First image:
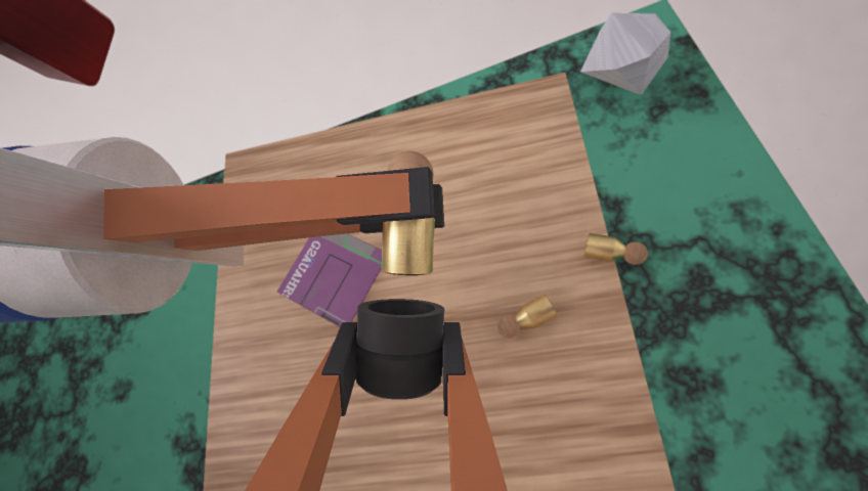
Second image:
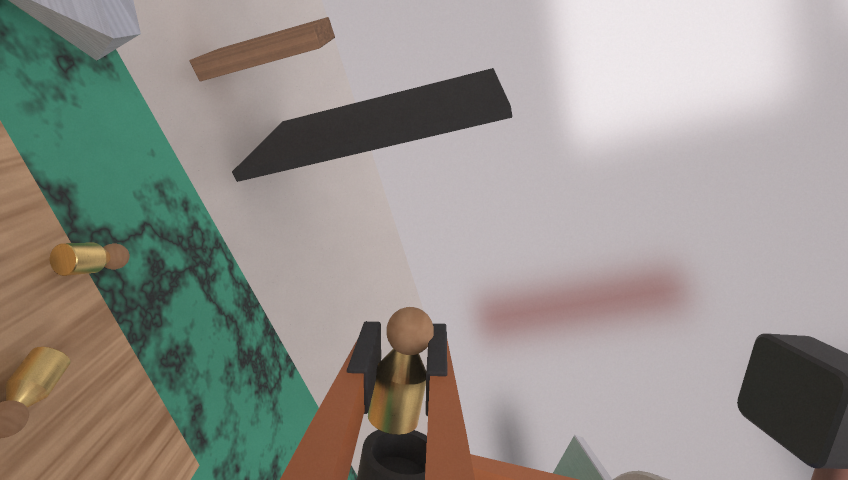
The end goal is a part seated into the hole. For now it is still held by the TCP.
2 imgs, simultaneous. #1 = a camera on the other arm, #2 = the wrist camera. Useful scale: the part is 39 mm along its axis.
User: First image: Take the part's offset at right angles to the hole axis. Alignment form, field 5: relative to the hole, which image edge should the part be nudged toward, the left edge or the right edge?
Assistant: Left edge
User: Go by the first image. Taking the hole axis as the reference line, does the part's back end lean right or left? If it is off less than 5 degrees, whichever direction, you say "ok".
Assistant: ok
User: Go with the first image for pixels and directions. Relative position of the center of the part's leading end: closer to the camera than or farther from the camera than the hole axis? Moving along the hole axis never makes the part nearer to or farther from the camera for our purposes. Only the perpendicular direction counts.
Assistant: farther
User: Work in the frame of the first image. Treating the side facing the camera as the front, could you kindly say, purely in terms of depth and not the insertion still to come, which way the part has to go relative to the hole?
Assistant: Toward the front
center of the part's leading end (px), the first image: [407, 271]
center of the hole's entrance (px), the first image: [401, 307]
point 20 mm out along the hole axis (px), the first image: [403, 243]
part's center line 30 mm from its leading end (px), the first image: [410, 178]
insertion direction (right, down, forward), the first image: [-0.04, 1.00, 0.08]
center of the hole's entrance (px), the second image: [403, 451]
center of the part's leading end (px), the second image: [392, 419]
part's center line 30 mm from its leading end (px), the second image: [409, 334]
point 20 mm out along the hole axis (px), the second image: [414, 396]
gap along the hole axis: 0.0105 m
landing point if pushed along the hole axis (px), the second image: [387, 448]
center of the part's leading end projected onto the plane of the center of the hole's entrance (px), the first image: [406, 303]
